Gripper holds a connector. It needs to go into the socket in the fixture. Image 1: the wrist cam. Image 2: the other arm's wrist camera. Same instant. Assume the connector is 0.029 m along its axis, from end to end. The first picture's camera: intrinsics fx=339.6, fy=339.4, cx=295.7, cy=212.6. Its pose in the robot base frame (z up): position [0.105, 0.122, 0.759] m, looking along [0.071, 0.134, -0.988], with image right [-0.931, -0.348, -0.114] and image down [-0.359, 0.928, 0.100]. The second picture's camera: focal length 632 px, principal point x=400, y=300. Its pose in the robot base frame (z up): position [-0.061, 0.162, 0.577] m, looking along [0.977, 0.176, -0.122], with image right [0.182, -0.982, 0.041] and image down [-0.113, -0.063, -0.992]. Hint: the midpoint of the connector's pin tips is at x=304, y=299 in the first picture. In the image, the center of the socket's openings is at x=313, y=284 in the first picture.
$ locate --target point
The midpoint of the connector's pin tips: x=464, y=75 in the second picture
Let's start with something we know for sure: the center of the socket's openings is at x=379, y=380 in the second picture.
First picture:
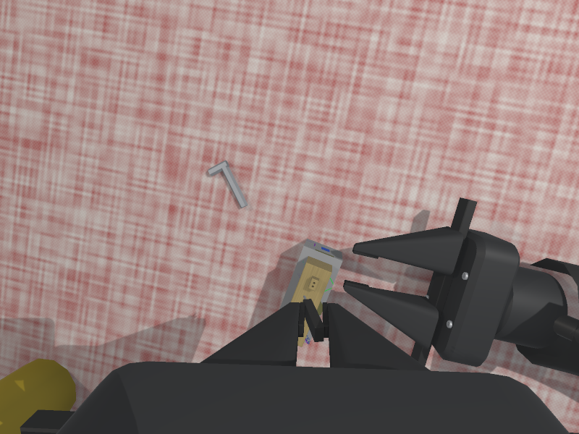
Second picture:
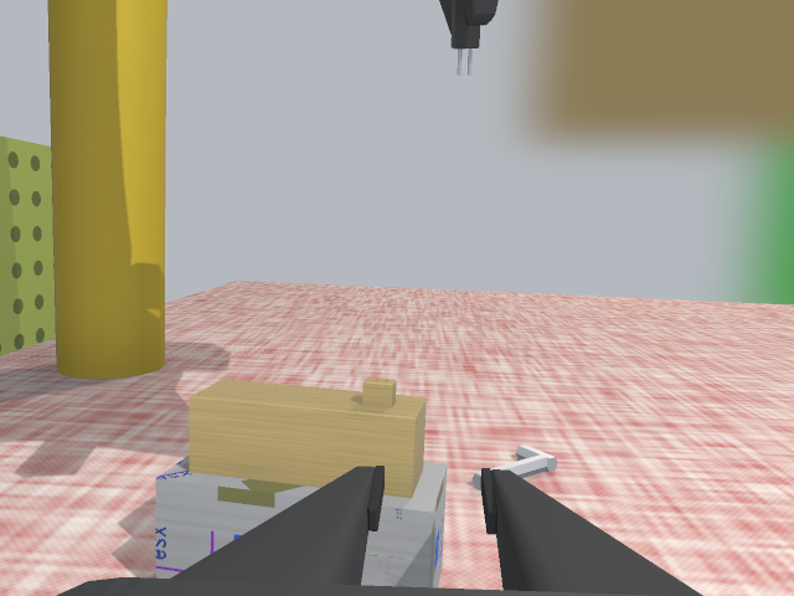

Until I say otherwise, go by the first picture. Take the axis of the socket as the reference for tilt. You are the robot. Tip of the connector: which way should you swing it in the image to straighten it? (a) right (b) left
a

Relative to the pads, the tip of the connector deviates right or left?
Left

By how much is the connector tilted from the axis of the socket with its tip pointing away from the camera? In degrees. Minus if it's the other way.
-2

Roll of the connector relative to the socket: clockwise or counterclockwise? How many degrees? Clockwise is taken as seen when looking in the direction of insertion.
Can't tell exactly from this view: probably between 8 degrees counterclockwise and 52 degrees counterclockwise. A closer look or another angle would help.

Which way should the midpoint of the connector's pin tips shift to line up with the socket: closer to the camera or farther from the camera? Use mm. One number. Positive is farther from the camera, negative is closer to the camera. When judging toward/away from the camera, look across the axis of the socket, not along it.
17.5

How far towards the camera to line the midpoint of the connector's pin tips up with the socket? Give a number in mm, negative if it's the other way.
-17.5

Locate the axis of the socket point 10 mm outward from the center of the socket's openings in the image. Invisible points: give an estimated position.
x=312, y=289

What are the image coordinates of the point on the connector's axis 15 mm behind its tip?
x=311, y=315

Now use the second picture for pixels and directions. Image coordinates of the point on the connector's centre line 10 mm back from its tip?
x=465, y=30

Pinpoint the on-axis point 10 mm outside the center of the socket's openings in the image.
x=381, y=341

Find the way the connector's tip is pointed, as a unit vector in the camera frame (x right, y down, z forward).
[0.01, 0.91, 0.41]

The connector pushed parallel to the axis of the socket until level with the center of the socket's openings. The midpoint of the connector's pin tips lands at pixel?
x=448, y=380

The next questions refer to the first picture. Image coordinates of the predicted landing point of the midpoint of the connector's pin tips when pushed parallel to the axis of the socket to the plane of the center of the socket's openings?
x=314, y=258

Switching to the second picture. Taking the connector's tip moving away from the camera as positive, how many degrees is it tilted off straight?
17°

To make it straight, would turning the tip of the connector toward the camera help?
Yes
